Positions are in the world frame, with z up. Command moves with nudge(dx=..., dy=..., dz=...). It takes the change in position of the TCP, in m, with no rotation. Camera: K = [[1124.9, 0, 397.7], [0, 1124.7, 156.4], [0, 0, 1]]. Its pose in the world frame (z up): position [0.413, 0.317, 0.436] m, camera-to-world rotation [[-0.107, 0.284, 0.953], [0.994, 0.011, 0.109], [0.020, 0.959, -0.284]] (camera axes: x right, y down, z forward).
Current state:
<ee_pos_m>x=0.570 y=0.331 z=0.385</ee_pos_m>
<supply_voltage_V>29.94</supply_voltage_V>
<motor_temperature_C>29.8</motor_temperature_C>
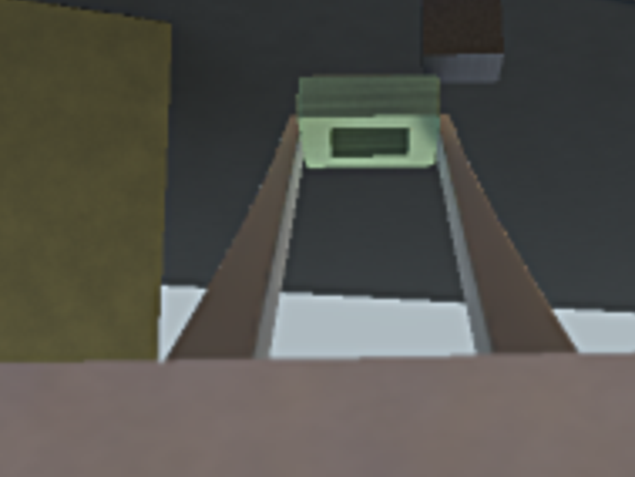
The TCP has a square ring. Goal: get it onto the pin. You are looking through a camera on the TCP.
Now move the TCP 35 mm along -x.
nudge(dx=-0.035, dy=0.000, dz=0.000)

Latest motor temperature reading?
29.8 C
